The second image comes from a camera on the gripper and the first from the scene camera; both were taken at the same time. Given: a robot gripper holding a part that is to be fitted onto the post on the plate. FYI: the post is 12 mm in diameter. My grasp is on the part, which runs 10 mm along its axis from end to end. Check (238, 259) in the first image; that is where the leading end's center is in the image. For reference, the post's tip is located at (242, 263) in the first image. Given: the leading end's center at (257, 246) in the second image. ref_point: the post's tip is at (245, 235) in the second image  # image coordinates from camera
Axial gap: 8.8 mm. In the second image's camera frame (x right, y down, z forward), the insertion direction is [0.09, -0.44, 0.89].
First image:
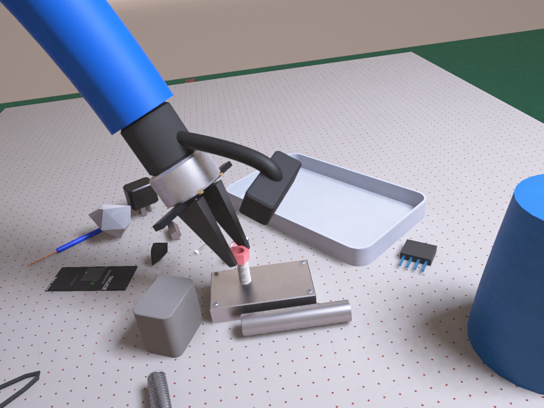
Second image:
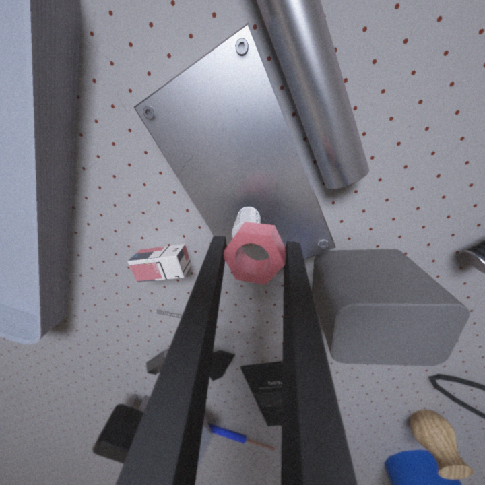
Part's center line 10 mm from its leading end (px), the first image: (237, 250)
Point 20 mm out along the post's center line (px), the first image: (239, 247)
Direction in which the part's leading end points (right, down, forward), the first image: [0.03, 0.92, 0.39]
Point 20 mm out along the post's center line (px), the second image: (241, 259)
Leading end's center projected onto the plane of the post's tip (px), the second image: (258, 237)
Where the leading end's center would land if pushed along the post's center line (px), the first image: (239, 266)
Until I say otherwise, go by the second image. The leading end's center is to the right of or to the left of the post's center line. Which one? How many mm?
5.4 mm right
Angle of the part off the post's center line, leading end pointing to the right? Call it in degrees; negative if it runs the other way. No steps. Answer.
9
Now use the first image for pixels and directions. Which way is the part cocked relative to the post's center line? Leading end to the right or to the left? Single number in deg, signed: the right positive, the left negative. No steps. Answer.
-5
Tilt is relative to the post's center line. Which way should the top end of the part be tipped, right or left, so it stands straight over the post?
It should be tipped left.
